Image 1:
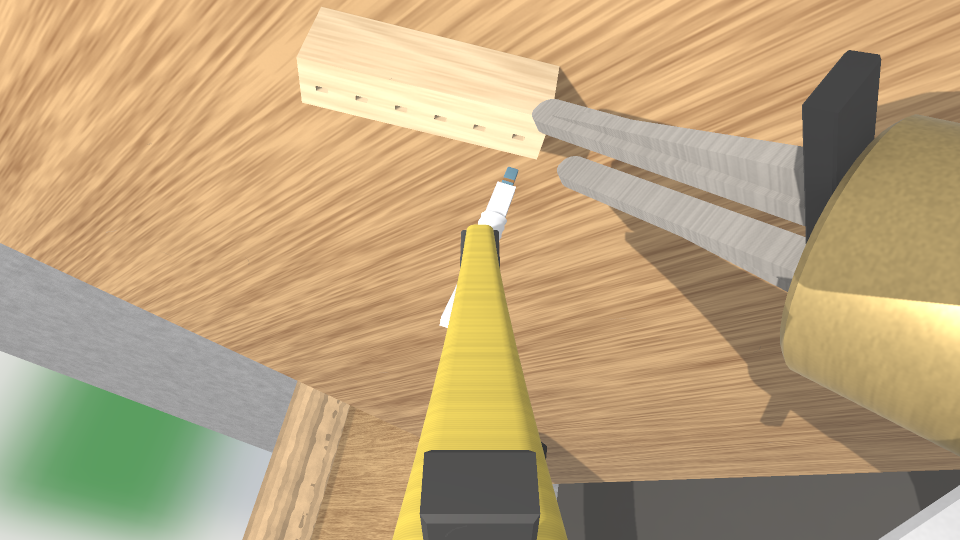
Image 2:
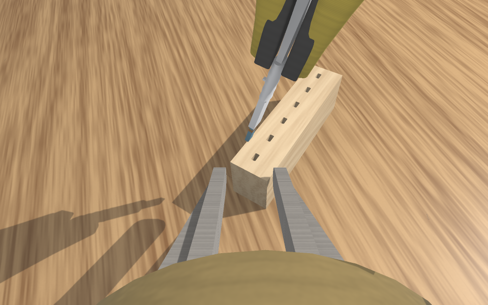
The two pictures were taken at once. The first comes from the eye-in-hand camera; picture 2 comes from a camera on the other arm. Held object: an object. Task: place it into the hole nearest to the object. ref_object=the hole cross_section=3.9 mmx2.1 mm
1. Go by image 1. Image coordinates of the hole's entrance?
(518, 137)

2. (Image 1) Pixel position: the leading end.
(512, 169)

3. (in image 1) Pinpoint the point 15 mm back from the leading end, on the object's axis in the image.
(502, 197)

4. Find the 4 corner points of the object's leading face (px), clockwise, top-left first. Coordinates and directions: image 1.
(508, 166), (518, 169), (517, 173), (507, 170)

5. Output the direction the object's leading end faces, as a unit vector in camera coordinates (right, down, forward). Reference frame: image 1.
[0.25, -0.66, 0.71]

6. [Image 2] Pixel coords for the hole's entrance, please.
(255, 157)

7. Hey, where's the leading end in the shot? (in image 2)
(248, 138)

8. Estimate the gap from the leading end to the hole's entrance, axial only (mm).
10.9

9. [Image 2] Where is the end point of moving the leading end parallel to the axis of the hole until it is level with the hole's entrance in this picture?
(248, 154)

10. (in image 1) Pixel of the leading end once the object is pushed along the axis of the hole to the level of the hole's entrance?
(517, 144)

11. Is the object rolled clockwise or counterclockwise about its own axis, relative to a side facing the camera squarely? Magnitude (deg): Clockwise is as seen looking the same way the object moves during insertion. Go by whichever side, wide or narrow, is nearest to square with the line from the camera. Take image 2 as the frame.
Unclear from this view: somewhere between 17° clockwise and 19° counterclockwise. A closer look or another angle would help.

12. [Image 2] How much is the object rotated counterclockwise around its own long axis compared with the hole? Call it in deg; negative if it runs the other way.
3

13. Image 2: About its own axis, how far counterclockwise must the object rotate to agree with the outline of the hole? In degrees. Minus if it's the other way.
-3

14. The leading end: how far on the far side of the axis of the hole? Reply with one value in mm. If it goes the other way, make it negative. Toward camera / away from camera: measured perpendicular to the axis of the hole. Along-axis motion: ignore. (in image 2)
1.3

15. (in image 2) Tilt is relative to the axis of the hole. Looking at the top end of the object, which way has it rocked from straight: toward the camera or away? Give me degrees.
Toward the camera, 2°

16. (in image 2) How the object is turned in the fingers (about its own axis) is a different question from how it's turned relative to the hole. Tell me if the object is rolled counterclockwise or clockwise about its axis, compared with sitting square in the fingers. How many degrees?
10° clockwise
